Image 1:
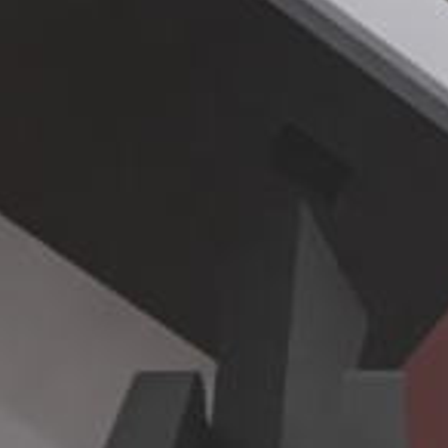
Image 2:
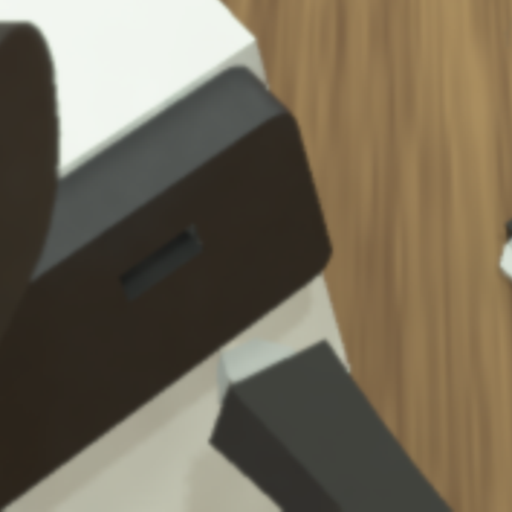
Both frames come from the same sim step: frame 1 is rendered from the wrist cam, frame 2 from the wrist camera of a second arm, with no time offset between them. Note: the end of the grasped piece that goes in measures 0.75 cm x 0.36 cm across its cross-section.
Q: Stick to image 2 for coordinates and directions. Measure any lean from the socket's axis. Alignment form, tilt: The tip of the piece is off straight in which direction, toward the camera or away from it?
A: The tip is off straight by 5° toward the camera.
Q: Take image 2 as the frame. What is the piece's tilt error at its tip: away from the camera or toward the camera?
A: The tip is off by 5° toward the camera.
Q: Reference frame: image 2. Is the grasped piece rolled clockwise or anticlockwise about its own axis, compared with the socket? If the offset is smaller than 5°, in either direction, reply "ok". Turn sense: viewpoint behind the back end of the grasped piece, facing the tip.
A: clockwise
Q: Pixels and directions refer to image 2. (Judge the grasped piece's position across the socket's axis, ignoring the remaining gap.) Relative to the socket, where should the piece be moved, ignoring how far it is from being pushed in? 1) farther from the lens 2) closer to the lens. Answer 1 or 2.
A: 2
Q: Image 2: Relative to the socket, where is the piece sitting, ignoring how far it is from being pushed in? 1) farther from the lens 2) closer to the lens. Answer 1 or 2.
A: 1
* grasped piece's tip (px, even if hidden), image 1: (294, 248)
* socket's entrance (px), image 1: (311, 170)
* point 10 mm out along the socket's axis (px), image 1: (310, 212)
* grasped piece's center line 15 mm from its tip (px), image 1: (286, 342)
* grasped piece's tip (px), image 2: (235, 352)
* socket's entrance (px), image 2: (161, 263)
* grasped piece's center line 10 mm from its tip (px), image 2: (299, 425)
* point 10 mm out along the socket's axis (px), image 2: (216, 330)
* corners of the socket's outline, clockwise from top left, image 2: (118, 276), (194, 223), (203, 249), (129, 302)
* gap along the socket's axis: 12 mm
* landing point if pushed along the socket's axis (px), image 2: (171, 274)
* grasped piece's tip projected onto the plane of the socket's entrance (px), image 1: (297, 197)
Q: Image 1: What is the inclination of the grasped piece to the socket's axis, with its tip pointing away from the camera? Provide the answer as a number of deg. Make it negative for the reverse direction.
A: -5
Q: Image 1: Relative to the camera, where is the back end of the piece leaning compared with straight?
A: Away from the camera
